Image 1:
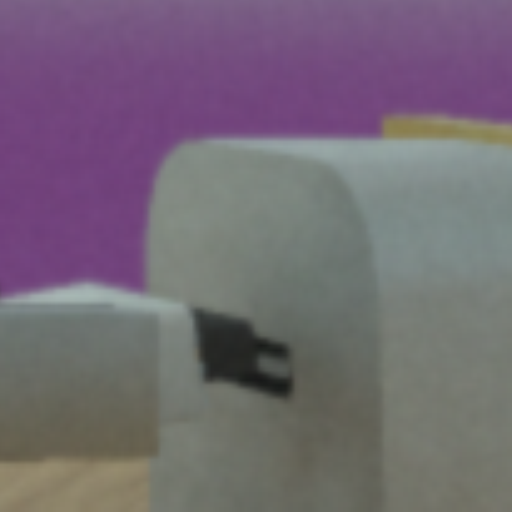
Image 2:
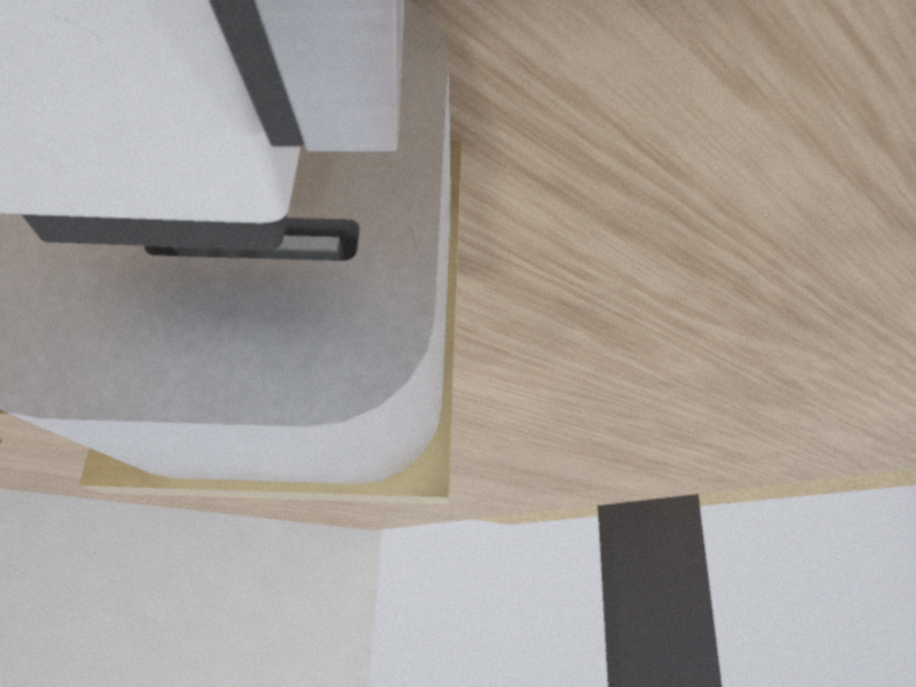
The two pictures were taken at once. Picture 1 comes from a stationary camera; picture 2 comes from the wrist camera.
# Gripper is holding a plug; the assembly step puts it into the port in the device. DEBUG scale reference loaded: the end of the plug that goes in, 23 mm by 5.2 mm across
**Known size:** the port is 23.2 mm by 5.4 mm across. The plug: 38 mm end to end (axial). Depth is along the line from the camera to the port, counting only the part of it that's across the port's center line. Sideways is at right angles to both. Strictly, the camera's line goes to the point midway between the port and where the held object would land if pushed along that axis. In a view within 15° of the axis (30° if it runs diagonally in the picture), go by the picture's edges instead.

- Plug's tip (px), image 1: (209, 335)
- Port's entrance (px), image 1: (236, 358)
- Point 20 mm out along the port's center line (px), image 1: (57, 364)
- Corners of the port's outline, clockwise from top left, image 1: (184, 317), (291, 345), (292, 402), (185, 370)
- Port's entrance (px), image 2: (252, 237)
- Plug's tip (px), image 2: (167, 227)
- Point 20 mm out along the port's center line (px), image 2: (174, 97)
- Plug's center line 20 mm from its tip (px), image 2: (67, 32)
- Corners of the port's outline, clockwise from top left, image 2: (153, 213), (361, 219), (356, 261), (141, 255)
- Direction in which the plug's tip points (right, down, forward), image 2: [-0.06, 0.52, 0.85]
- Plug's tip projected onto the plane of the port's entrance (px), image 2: (192, 260)
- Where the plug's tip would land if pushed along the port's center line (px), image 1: (264, 333)
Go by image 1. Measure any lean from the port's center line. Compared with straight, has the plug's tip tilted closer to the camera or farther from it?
Closer to the camera.
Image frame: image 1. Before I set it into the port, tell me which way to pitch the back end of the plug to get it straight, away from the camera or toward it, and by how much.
Toward the camera by 4.2°
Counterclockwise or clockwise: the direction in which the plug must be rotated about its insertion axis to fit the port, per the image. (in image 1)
clockwise
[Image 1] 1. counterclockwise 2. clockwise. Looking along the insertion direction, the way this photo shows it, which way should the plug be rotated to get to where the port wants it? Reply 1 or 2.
2
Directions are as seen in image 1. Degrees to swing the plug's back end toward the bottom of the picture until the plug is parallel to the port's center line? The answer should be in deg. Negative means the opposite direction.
-8.1
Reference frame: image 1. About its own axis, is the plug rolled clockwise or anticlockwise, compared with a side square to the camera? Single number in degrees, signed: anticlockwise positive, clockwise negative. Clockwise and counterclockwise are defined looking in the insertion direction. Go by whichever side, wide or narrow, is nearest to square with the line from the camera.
-9.5
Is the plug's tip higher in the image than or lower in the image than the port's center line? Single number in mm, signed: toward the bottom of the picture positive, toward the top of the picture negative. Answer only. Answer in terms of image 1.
-2.3
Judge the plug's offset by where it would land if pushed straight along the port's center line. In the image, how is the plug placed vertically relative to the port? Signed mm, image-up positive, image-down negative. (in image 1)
+2.3 mm
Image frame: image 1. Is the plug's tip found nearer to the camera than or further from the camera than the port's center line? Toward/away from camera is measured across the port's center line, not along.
Nearer
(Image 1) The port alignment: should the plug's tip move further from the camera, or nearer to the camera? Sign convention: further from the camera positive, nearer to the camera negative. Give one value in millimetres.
6.4
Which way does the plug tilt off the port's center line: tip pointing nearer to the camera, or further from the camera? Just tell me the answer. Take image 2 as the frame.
Nearer
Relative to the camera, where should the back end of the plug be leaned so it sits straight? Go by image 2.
Toward the camera
